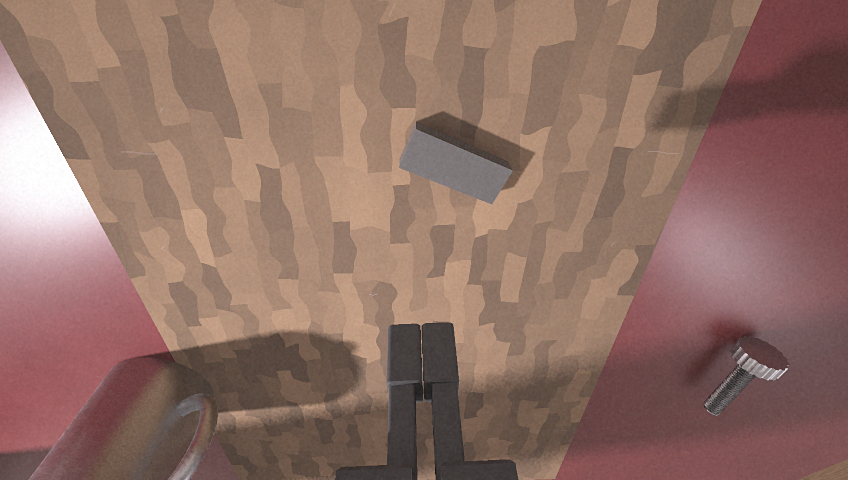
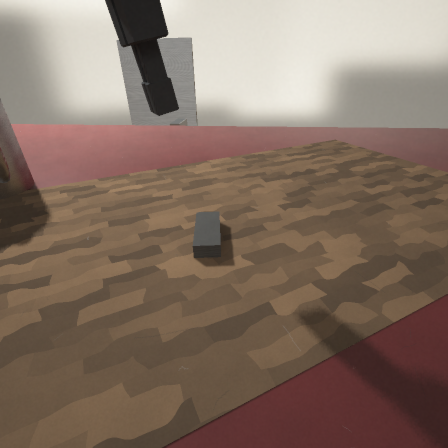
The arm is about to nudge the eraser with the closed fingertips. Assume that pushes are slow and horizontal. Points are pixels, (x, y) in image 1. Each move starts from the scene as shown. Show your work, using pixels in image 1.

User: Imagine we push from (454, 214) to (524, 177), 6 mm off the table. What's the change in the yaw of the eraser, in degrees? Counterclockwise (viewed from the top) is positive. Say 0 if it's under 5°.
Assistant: Center of mass: (455, 164)
Looking along the push, its line passes 24 mm right of the center of mass.
Pushing on the right turns it counterclockwise.
Answer: 33

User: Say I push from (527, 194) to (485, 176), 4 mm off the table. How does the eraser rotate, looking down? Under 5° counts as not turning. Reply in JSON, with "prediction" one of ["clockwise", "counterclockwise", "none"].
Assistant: Center of mass: (455, 164)
The line of the push goes through the center of mass.
That leaves almost no lever to turn it.
Answer: {"prediction": "none"}

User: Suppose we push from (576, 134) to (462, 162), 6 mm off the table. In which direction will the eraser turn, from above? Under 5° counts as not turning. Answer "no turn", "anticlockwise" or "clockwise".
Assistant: Center of mass: (455, 164)
Looking along the push, its line passes 1 mm right of the center of mass.
The fingertip meets that side 52° from head-on, so it slides along it, and the force ends up left of the center of mass.
That turns it clockwise.
Answer: clockwise
